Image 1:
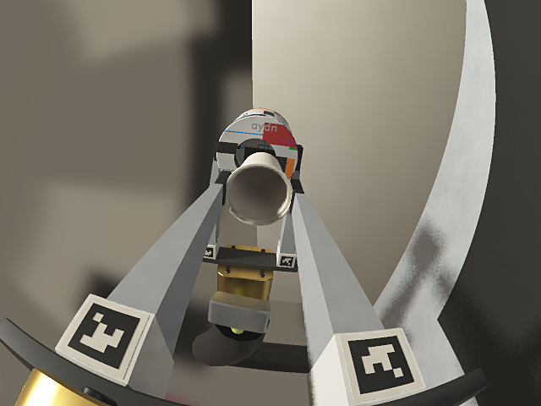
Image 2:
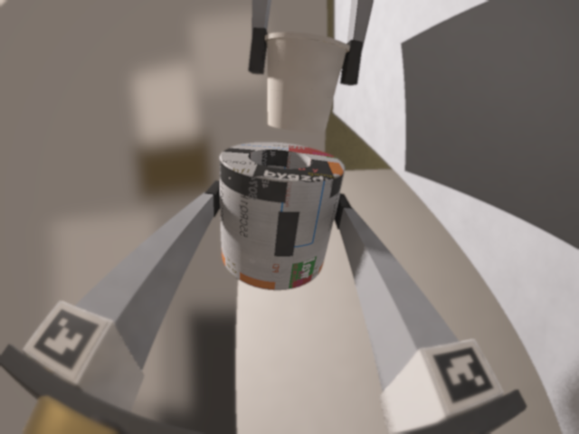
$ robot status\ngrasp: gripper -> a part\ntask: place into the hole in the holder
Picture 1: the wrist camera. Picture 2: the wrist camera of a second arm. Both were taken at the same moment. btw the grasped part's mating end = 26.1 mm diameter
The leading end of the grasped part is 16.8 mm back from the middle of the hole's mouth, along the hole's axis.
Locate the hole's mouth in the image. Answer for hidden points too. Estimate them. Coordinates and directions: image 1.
(255, 158)
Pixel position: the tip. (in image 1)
(261, 170)
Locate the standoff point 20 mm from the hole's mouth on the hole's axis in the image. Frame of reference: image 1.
(252, 167)
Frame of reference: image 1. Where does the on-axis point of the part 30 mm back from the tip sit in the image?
(259, 189)
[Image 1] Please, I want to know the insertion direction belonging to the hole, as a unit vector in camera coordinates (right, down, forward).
[0.01, -0.46, 0.89]
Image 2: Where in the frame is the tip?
(296, 126)
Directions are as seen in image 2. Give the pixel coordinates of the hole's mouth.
(280, 157)
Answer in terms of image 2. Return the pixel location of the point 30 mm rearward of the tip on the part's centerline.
(304, 61)
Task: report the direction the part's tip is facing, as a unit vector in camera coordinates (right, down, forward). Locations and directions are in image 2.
[-0.11, 0.87, 0.48]
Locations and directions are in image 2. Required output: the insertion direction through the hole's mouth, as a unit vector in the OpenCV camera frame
[-0.11, 0.87, 0.48]
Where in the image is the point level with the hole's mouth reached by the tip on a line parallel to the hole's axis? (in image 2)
(292, 160)
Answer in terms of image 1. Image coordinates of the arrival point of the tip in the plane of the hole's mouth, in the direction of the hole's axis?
(262, 162)
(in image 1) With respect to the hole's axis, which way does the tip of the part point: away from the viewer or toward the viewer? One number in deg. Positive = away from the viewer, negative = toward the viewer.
0
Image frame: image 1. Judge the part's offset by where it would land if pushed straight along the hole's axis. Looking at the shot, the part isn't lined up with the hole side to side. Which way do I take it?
Left
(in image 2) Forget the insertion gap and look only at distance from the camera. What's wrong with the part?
Too close to the camera.
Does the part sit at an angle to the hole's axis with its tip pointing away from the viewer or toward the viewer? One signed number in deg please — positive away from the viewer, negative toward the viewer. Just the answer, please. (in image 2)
0
